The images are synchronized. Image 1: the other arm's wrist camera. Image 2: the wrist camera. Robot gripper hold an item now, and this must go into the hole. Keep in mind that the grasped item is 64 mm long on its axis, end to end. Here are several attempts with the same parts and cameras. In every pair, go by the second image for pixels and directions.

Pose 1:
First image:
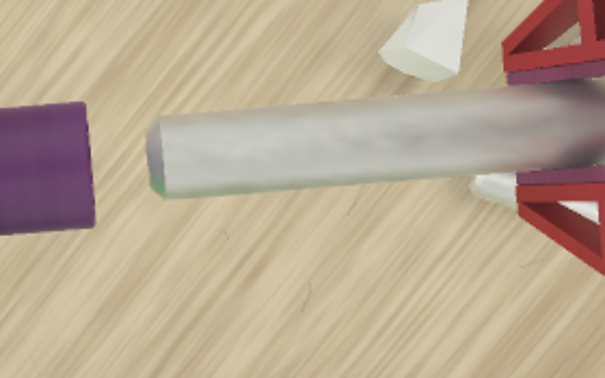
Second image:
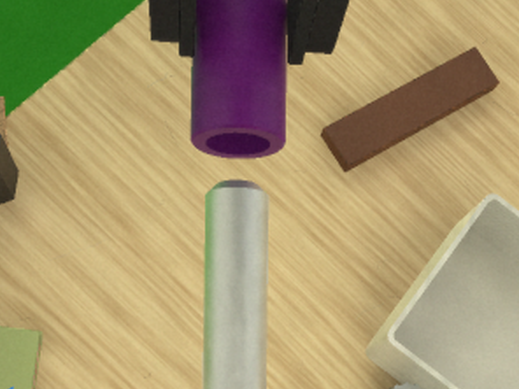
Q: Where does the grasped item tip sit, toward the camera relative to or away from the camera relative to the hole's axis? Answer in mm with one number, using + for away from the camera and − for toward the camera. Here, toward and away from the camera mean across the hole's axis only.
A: 0

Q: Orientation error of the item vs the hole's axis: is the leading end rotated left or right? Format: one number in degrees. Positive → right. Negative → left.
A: 0

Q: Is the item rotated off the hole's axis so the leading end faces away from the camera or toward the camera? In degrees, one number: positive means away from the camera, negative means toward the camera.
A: 0

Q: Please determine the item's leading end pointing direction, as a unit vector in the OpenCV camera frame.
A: [0.01, -1.00, 0.03]

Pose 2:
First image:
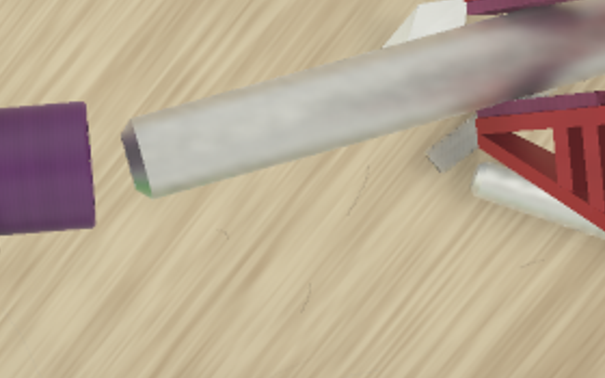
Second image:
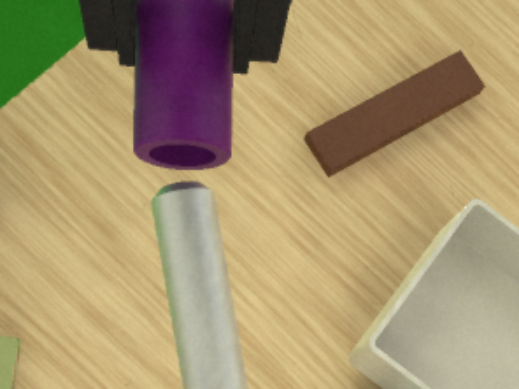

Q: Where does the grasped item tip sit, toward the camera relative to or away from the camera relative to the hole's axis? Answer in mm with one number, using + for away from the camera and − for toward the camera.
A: 2

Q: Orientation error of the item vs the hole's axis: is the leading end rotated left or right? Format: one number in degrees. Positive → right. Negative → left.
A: -11

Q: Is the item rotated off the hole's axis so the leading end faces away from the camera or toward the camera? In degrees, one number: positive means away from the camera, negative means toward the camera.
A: -1

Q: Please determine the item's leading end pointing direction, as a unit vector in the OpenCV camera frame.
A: [-0.17, -0.99, 0.00]

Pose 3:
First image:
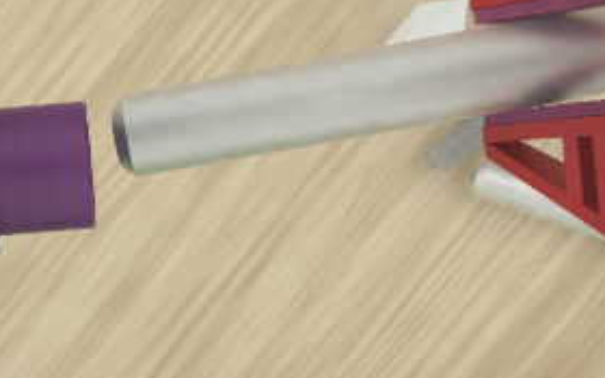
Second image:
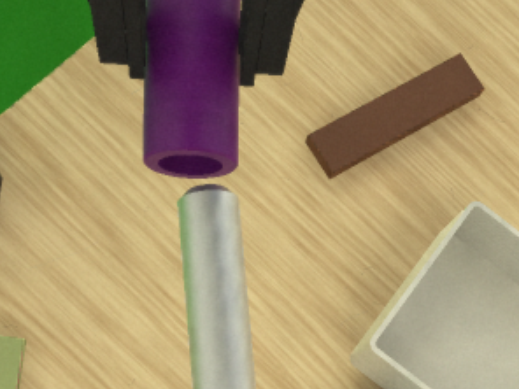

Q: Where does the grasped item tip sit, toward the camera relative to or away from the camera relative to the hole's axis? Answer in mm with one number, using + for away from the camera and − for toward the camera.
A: 3

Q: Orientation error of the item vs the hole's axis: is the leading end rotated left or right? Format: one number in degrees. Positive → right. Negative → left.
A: -6

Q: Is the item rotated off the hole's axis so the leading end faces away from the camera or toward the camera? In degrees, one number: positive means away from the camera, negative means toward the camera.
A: 5

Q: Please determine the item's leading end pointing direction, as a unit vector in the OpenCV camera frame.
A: [-0.09, -0.99, 0.11]

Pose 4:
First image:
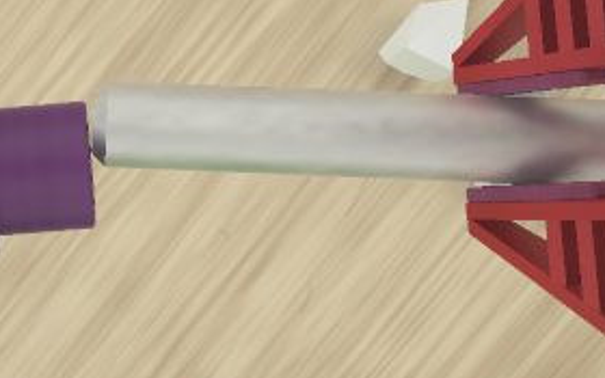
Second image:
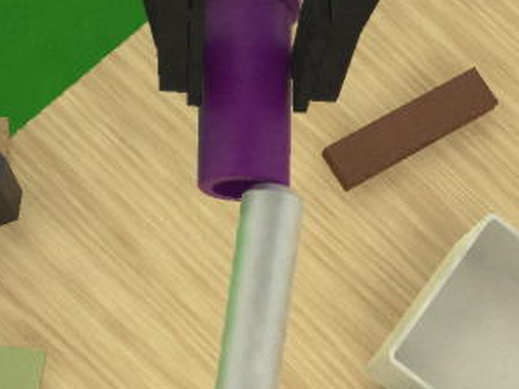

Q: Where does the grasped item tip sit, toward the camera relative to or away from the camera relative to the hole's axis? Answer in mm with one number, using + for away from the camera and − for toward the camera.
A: -2

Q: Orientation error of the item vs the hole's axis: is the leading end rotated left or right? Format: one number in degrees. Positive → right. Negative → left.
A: 7

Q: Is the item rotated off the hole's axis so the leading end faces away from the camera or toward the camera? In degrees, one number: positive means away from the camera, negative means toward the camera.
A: 0

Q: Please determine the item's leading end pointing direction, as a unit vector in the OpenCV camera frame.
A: [0.14, -0.99, 0.04]
